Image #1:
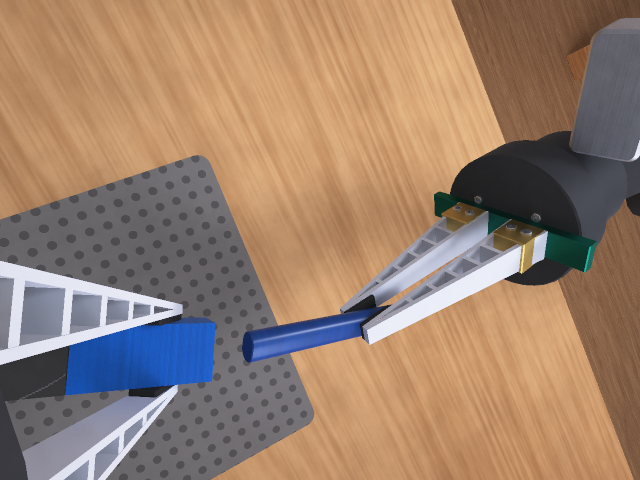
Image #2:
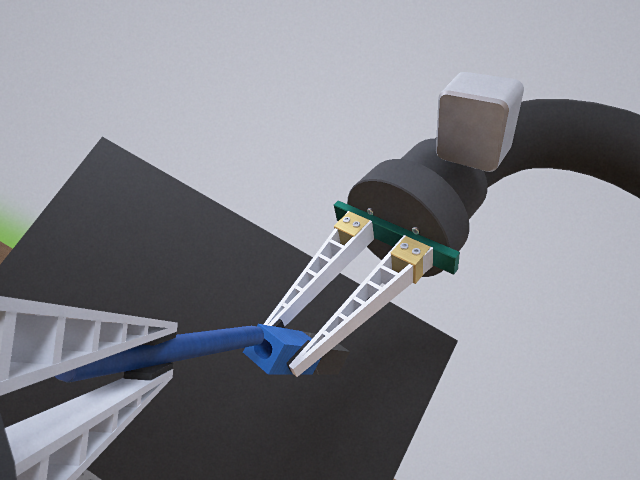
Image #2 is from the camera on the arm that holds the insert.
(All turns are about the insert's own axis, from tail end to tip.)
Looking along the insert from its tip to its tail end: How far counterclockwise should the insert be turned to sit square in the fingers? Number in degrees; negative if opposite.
0
